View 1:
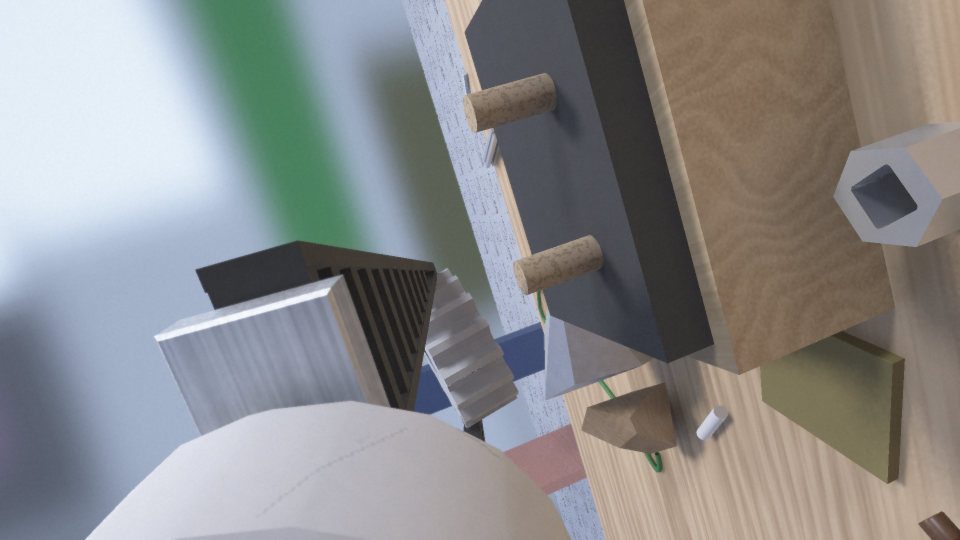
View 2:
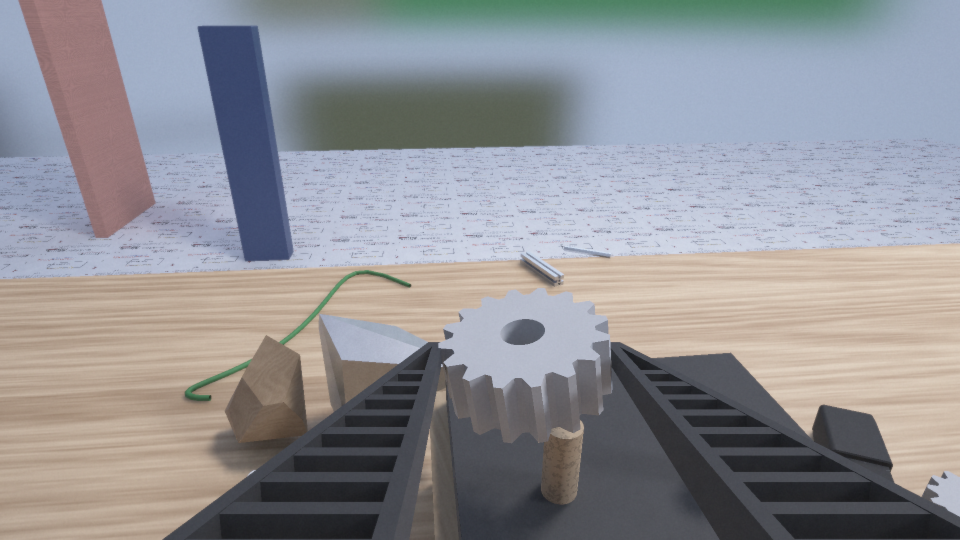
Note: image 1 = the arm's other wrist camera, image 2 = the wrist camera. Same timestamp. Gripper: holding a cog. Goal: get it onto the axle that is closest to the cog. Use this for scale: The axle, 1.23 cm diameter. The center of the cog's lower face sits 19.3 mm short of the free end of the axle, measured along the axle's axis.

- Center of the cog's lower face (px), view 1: [479, 333]
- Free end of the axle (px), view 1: [520, 278]
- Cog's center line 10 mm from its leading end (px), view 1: [453, 347]
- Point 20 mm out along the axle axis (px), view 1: [465, 297]
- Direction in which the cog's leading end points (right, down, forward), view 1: [0.86, -0.46, 0.19]
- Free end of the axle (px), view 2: [564, 425]
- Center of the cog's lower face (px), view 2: [529, 382]
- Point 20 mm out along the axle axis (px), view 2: [568, 374]
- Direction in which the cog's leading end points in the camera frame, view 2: [0.15, 0.87, 0.46]
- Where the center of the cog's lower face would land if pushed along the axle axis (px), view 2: [527, 432]
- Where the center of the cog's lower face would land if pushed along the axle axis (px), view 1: [532, 313]
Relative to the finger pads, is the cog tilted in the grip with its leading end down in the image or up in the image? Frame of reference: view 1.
Up
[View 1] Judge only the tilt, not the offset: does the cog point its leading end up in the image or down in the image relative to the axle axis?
Up
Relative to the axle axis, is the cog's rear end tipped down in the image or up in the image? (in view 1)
Down
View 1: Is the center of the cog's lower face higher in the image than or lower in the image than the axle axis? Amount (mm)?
13 mm lower
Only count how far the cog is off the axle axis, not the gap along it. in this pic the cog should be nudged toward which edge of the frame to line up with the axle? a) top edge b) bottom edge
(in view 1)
a
